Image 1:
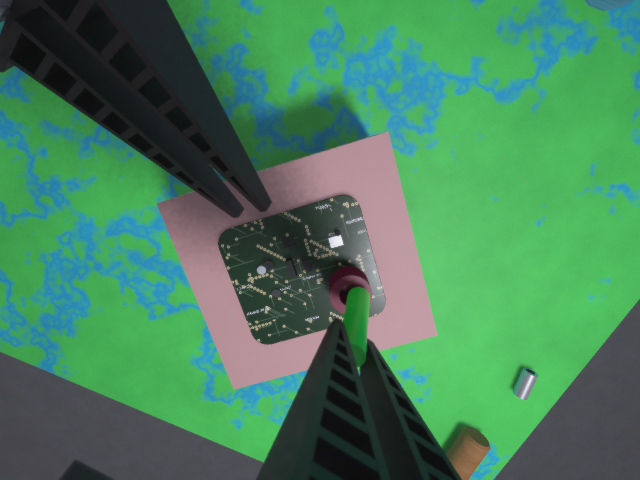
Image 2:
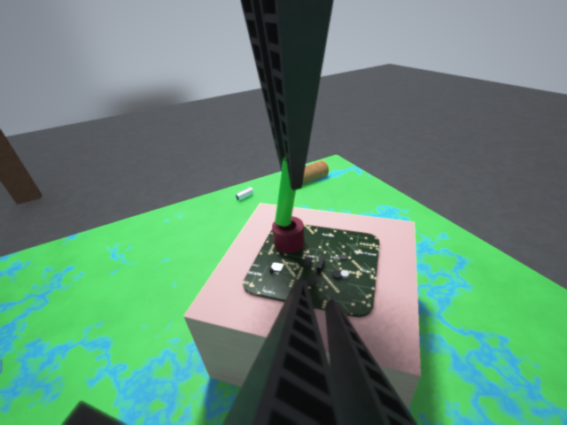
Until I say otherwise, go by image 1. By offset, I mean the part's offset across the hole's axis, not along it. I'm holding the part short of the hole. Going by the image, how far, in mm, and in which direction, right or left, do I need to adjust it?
4.0 mm, left
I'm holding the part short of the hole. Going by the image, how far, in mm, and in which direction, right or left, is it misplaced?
4.0 mm, right
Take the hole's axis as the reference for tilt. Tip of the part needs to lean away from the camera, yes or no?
Yes
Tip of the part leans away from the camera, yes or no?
No
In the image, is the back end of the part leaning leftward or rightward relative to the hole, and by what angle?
Leftward, 11°
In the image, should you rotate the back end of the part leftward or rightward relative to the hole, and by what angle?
Rightward, 11°
